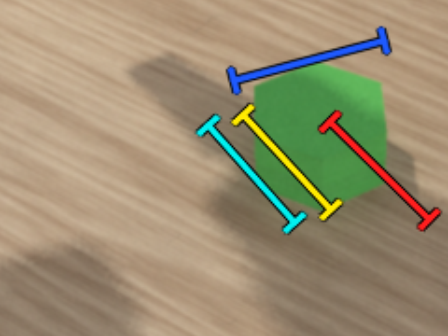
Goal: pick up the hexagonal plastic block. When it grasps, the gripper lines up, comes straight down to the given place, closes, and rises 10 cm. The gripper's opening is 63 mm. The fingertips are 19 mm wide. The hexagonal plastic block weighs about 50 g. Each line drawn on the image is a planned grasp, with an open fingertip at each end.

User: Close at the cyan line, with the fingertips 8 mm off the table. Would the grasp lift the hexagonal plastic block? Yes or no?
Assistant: No
